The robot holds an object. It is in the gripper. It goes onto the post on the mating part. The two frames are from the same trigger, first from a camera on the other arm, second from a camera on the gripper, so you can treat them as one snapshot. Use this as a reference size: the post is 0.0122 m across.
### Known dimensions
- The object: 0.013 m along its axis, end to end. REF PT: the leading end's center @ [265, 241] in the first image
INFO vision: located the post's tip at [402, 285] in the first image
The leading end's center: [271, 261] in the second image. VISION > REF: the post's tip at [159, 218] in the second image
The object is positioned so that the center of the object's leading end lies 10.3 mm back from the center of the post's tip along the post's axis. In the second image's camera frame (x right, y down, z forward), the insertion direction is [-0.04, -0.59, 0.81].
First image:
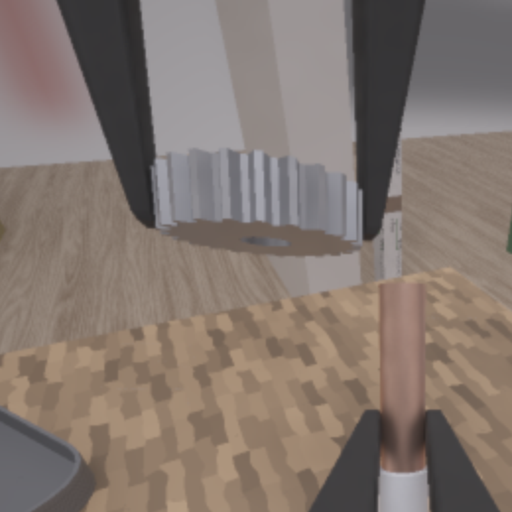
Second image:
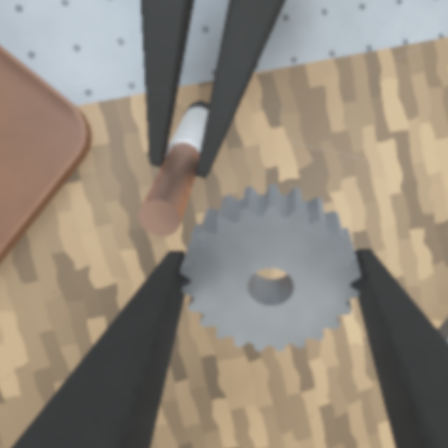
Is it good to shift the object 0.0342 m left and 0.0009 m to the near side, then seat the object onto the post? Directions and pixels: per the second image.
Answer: Yes. It's already straight, so go ahead.
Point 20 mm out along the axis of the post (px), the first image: [401, 200]
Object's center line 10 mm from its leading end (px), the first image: [264, 198]
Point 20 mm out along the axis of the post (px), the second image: [144, 255]
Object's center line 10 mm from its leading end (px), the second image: [270, 281]
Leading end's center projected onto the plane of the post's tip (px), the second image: [271, 243]
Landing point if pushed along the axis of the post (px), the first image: [268, 284]
